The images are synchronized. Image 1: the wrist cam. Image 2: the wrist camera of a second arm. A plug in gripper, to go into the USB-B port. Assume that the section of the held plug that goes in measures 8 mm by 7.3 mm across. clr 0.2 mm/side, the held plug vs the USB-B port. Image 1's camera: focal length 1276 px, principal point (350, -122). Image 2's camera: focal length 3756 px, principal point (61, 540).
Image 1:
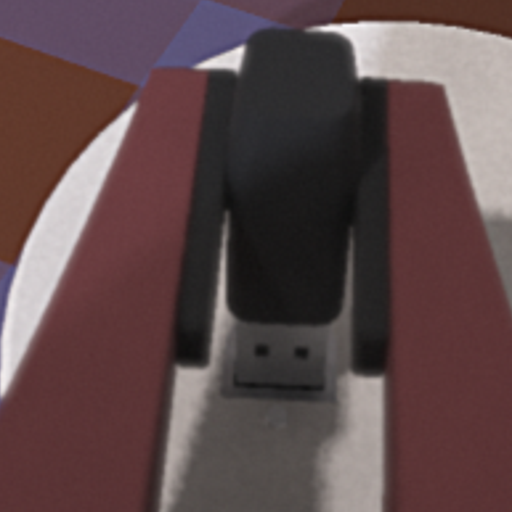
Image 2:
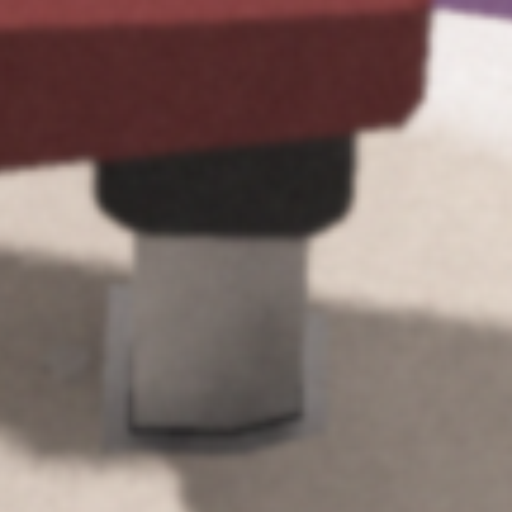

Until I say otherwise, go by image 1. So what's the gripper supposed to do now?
It's lined up and straight, so slide it straight in.
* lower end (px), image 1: (281, 349)
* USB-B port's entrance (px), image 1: (281, 351)
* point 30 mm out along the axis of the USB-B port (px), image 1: (294, 141)
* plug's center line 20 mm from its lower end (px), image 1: (289, 217)
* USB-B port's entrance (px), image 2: (216, 369)
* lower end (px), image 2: (218, 368)
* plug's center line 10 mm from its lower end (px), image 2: (223, 198)
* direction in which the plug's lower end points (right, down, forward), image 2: [0.01, 0.68, 0.73]
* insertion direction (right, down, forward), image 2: [0.01, 0.68, 0.73]
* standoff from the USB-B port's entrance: 0.2 mm
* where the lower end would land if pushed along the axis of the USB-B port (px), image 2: (217, 370)
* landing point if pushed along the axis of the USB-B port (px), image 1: (281, 350)

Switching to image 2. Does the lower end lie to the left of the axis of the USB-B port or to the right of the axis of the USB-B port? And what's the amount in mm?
right, 0.1 mm
